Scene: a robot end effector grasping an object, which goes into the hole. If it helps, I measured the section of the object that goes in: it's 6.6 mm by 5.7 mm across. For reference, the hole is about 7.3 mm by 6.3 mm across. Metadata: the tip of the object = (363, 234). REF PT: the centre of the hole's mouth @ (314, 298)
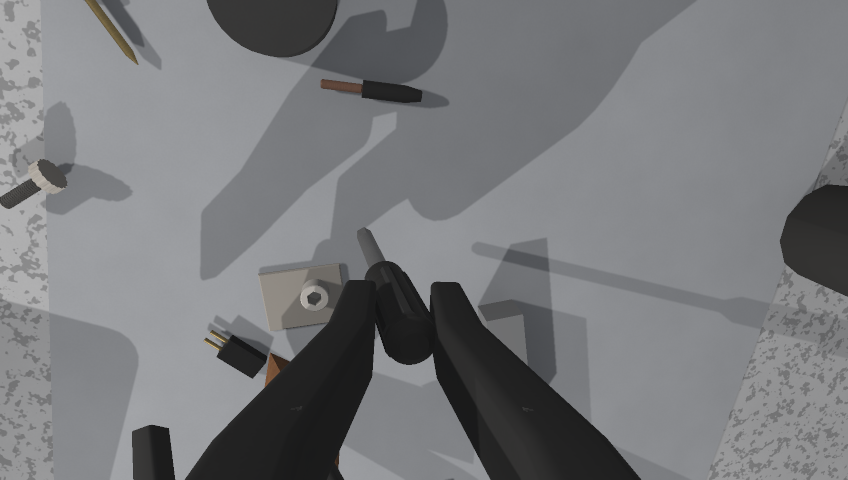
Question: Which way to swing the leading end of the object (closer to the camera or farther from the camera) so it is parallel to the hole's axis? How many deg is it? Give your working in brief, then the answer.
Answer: If it were straight, the object would be seen about 17° from end-on
It's seen about 17° from end-on
Its back end leans 17 - 17 = 0°
Answer: 0°
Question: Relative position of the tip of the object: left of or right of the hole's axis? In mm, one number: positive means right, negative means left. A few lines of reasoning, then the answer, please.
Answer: Leading end at (363, 234), hole at (314, 298)
Gap along the axis ≈ 14.9 mm
Pushed straight in, it lands at (362, 224)
Its miss has a component of 46.2 px right
Scale that way ≈ 2.19 px/mm
Offset = 46.2 / 2.19 = 21.1 mm
Answer: 21.1
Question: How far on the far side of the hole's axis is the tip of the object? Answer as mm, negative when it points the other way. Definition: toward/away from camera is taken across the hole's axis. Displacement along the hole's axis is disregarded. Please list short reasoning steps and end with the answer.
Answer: Leading end at (363, 234), hole at (314, 298)
Gap along the axis ≈ 14.9 mm
Pushed straight in, it lands at (362, 224)
Its miss has a component of 74.6 px closer to the camera
Scale that way ≈ 2.04 px/mm
Offset = 74.6 / 2.04 = 36.6 mm
Answer: -36.6
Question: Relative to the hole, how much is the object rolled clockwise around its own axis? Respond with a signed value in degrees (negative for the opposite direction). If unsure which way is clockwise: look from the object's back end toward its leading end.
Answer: 8
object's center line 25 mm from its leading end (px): (371, 251)
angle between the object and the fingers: 10°
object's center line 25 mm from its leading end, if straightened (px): (366, 252)
